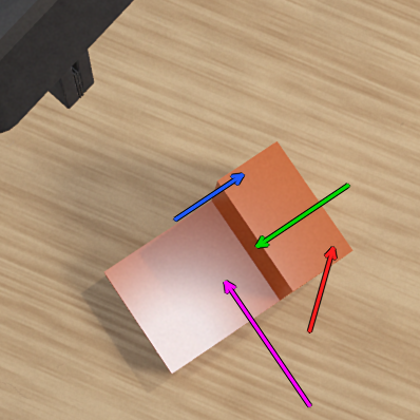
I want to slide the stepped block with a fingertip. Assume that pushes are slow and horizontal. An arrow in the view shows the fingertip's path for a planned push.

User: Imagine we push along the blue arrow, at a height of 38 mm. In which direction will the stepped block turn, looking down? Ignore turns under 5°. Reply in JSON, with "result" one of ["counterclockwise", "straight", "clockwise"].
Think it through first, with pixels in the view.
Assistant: The push goes from [175, 219] to [241, 175].
In the view, it goes mostly right.
The center of mass is at [247, 248]. Projected to the push's height, it's at [249, 244].
The push's line passes above the center of mass.
Pushing right, above the center of mass, turns it clockwise.
Answer: {"result": "clockwise"}
